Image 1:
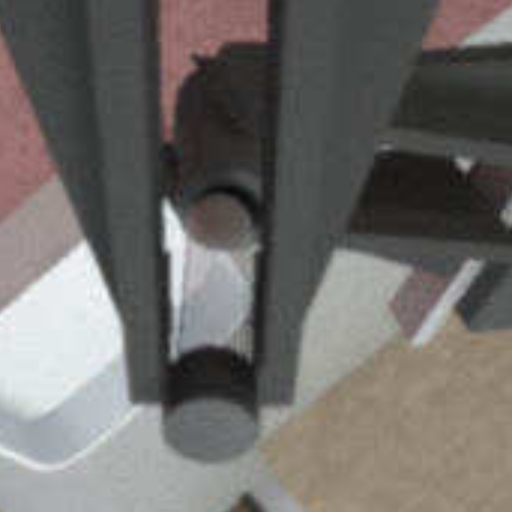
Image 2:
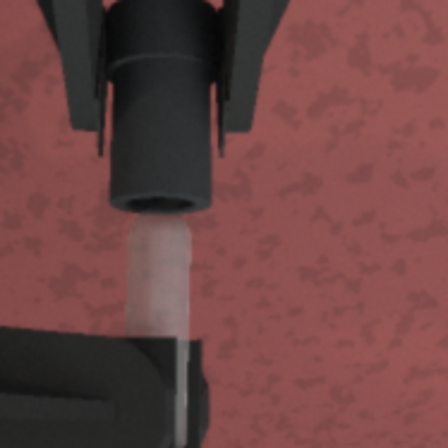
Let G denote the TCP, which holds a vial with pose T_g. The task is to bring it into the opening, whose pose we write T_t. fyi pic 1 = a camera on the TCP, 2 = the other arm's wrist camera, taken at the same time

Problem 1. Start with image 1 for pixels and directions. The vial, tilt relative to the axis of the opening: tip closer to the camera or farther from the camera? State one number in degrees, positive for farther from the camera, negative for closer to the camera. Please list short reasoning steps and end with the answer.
Tip at (219, 209)
50 mm back along its center line: (210, 431)
If it were straight, that would be at (219, 439)
The difference has a component of 7.1 px closer to the camera
At about 4.97 px/mm, that's 7.1 / 4.97 = 1.4 mm
Its tail end leans asin(1.4 / 50) = 2° that way, so its tip points farther from the camera
Answer: 2
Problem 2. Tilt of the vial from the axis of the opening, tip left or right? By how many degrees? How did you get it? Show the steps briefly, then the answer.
Tip at (219, 209)
50 mm back along its center line: (210, 431)
If it were straight, that would be at (219, 439)
The difference has a component of 9.7 px left
At about 7.65 px/mm, that's 9.7 / 7.65 = 1.3 mm
Its tail end leans asin(1.3 / 50) = 1° that way, so its tip points right
Answer: 1° right
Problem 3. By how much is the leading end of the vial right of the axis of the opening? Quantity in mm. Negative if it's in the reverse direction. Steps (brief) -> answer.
Tip at (219, 209), opening at (228, 211)
Gap along the axis ≈ 0.2 mm
Pushed straight in, it lands at (219, 209)
Its miss has a component of 8.8 px left
Scale that way ≈ 5.97 px/mm
Offset = 8.8 / 5.97 = 1.5 mm
Answer: -1.5
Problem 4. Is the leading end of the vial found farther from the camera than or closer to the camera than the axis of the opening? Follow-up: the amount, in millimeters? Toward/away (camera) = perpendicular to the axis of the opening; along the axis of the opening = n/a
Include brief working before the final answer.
Image 1: tip at (219, 209), opening at (228, 211)
Image 2: tip at (160, 207), opening at (160, 204)
Let g be the gap along the axis, d the offset away from image 1's camera, and s the offset to the right in image 1
s ≈ -1.5 mm
In image 1 it looks -0.4 mm out along the axis: 0.6 g + 0.8 d + 0.01 s = -0.4
In image 2 it looks 0.5 mm out along the axis: 0.98 g - 0.08 d - 0.19 s = 0.5
Solving: g = 0.2 mm, d = -0.6 mm
Answer: 0.6 mm closer
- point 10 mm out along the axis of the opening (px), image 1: (228, 249)
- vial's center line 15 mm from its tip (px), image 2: (157, 295)
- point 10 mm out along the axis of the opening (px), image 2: (159, 263)
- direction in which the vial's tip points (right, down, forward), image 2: [0.03, -0.96, 0.27]
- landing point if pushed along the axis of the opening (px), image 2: (160, 206)
